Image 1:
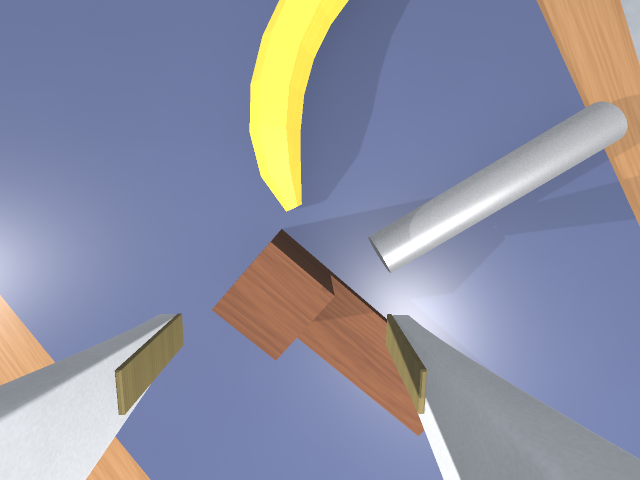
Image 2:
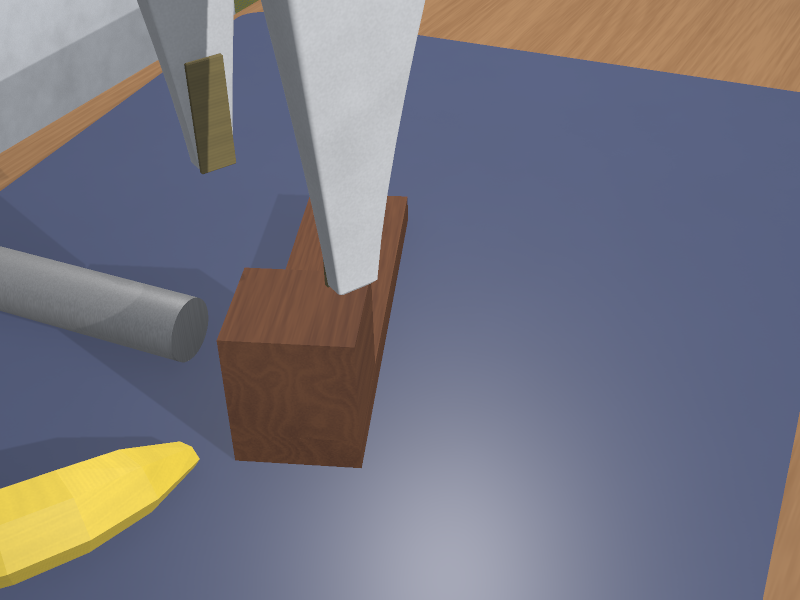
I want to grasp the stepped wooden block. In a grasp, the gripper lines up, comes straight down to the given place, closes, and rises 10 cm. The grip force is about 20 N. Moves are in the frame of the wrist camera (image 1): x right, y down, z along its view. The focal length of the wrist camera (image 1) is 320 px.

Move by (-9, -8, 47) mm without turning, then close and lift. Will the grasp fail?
No.
